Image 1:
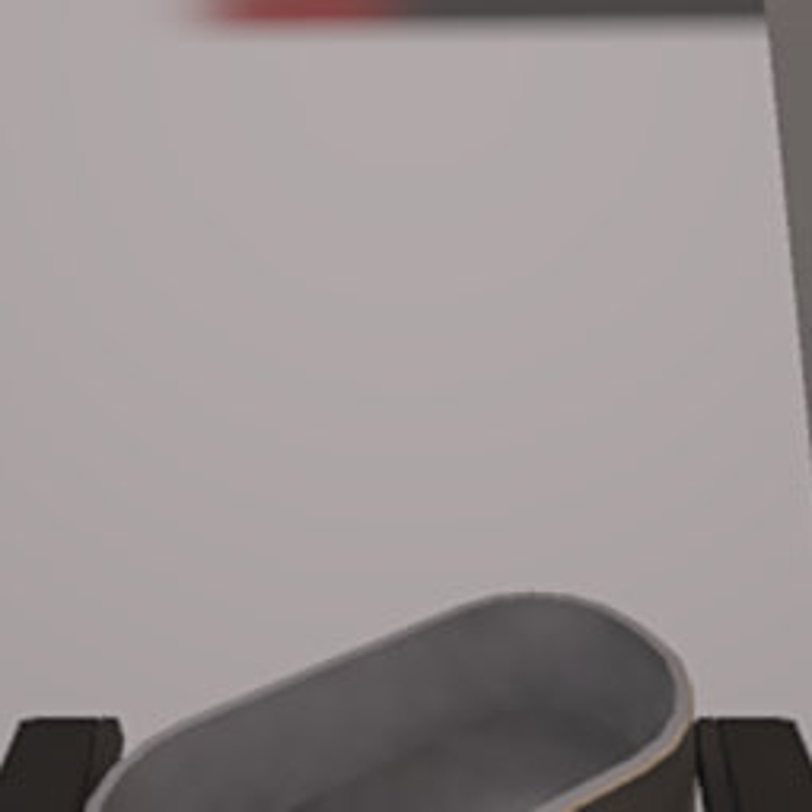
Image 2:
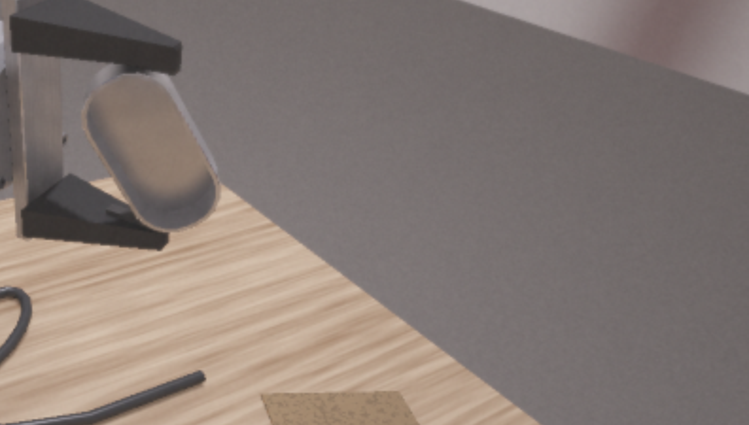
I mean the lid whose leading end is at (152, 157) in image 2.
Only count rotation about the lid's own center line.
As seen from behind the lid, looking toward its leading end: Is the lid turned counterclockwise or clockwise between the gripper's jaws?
clockwise

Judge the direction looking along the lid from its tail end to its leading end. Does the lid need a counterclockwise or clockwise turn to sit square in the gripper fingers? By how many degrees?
counterclockwise, 30°

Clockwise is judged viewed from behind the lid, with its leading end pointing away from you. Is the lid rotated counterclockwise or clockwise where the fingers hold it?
clockwise
